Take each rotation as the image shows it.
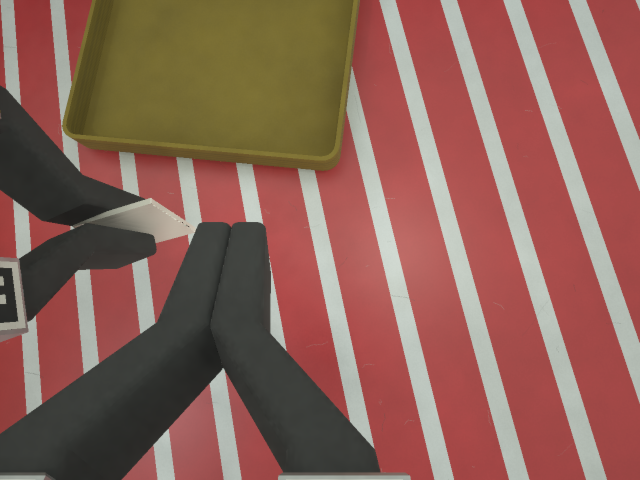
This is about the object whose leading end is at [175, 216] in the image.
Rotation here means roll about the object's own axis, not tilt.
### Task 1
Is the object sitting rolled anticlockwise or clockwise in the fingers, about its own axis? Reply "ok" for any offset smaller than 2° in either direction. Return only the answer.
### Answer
clockwise
